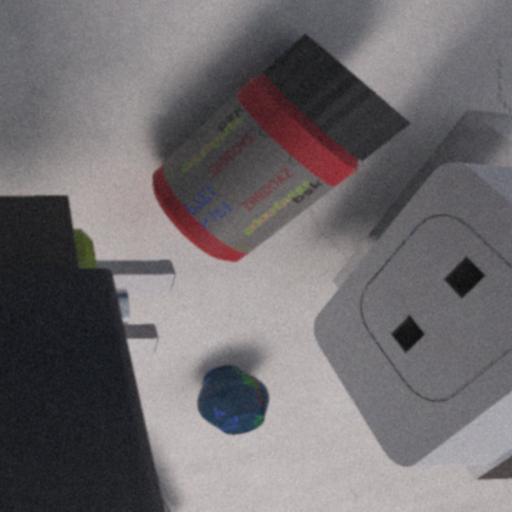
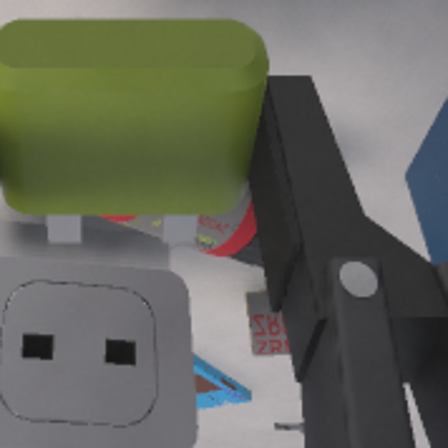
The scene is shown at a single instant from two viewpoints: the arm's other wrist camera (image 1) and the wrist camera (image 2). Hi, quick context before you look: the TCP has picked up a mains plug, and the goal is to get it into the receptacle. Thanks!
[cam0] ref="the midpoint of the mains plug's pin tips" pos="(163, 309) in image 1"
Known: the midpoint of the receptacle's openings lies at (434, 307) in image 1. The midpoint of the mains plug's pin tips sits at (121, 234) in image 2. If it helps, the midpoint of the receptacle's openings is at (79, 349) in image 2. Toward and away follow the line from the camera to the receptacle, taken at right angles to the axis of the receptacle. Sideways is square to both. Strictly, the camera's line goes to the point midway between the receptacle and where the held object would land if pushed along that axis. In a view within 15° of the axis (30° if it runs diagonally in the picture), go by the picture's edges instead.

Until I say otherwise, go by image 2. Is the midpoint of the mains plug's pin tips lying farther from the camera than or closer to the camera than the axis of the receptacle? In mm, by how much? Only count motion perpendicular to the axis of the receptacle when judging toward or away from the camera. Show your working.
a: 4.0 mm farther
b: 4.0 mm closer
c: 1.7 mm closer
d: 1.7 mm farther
Image 2: tip at (121, 234), receptacle at (79, 349)
Image 1: tip at (163, 309), receptacle at (434, 307)
Let g be the gap along the axis, d the offset away from image 2's camera, and s the offset to the right in image 2
s ≈ -1.8 mm
In image 2 it looks 21.1 mm out along the axis: 0.32 g + 0.95 d + 0.01 s = 21.1
In image 1 it looks 48.5 mm out along the axis: 0.67 g + 0.2 d - 0.71 s = 48.5
Solving: g = 71.0 mm, d = -1.7 mm
So: c
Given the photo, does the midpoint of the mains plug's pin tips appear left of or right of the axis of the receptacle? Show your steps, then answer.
Tip at (121, 234), receptacle at (79, 349)
Gap along the axis ≈ 70.9 mm
Pushed straight in, it lands at (70, 353)
Its miss has a component of 7.1 px left
Scale that way ≈ 3.89 px/mm
Offset = 7.1 / 3.89 = 1.8 mm
So: Left
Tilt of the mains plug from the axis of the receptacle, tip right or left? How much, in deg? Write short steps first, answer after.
Tip at (121, 234)
50 mm back along its center line: (125, 60)
If it were straight, that would be at (184, 89)
The difference has a component of 66.8 px left
At about 6.61 px/mm, that's 66.8 / 6.61 = 10.1 mm
Its rear end leans asin(10.1 / 50) = 12° that way, so its tip points right
So: 12° right
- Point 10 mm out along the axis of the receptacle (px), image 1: (399, 306)
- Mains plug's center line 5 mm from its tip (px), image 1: (141, 310)
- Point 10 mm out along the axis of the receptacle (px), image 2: (85, 336)
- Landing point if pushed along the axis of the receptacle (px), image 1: (431, 317)
